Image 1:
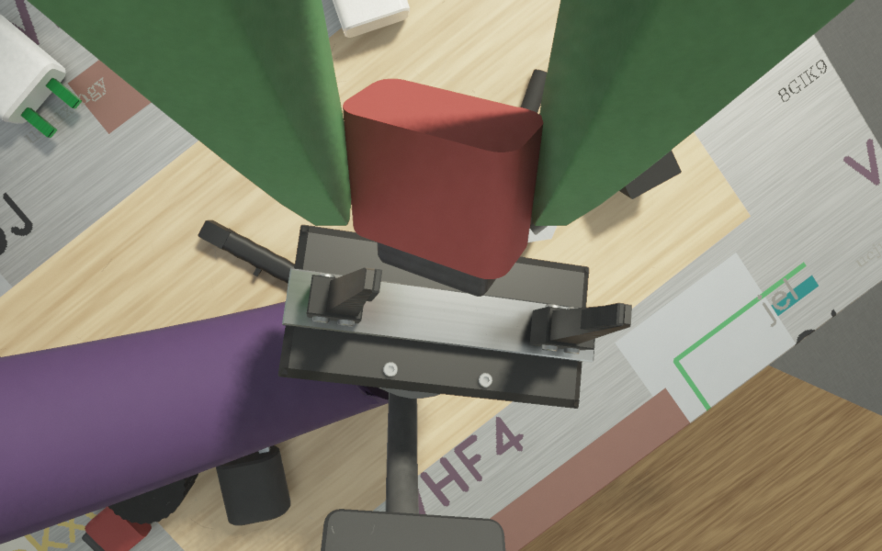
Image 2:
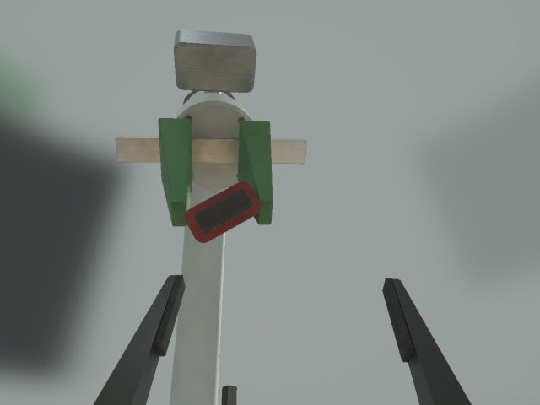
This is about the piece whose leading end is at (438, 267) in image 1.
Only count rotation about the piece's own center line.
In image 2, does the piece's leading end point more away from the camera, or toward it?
toward
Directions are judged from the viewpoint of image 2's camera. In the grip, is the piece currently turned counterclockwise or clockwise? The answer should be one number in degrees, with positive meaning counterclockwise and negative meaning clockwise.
28.2
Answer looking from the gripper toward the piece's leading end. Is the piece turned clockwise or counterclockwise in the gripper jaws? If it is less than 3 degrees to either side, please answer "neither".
clockwise
